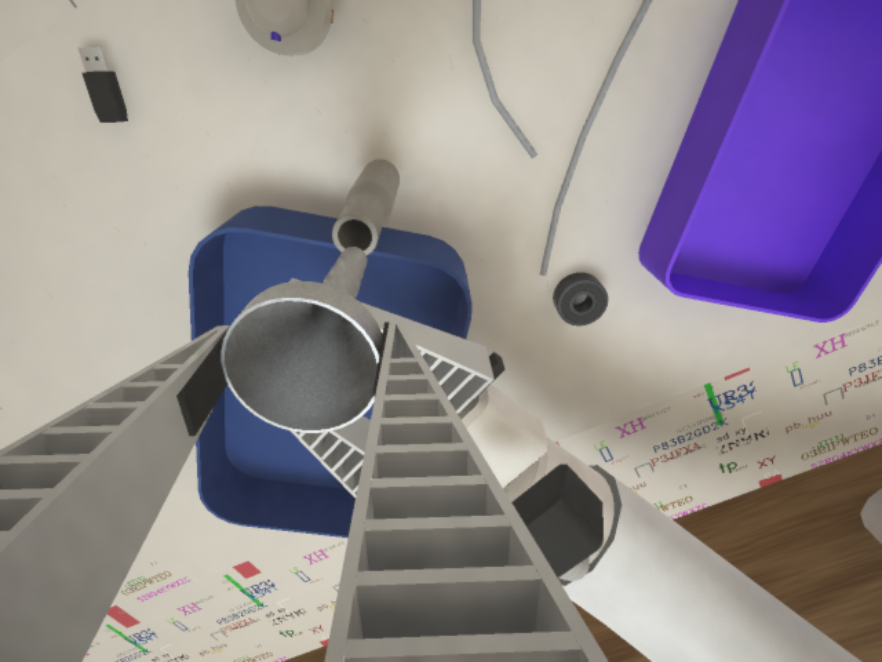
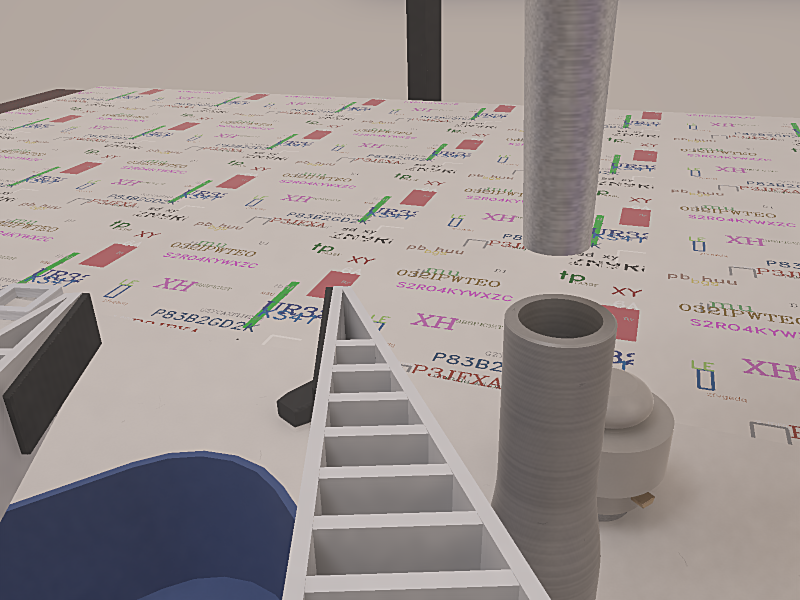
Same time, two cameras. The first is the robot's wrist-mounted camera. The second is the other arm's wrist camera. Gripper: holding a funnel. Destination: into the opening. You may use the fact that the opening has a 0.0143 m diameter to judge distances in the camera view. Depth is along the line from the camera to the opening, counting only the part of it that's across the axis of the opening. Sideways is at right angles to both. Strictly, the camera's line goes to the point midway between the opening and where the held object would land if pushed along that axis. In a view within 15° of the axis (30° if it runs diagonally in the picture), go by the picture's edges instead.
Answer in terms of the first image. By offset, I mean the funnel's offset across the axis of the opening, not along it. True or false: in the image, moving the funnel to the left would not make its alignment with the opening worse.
True
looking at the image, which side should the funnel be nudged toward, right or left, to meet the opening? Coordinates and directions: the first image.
left
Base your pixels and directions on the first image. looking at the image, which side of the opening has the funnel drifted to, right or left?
right
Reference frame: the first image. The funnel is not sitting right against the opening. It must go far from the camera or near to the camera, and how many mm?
Near to the camera, by 4 mm.
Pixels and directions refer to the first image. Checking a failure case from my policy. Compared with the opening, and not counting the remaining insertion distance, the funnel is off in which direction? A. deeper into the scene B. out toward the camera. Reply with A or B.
A
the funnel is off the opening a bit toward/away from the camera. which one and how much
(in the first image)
away, 4 mm
